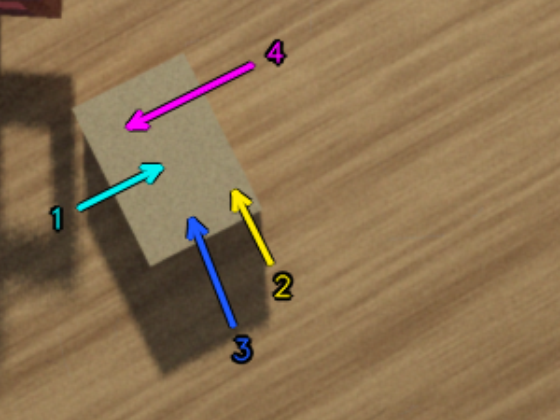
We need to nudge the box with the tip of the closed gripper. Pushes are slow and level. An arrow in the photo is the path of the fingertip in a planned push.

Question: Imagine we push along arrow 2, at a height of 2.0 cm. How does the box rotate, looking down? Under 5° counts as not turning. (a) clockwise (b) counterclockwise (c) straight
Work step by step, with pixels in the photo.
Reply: The push goes from (270, 263) to (235, 192).
In the photo, it goes mostly up.
The center of mass is at (169, 159).
The push's line passes right of the center of mass.
Pushing up, right of the center of mass, turns it counterclockwise.
Answer: b
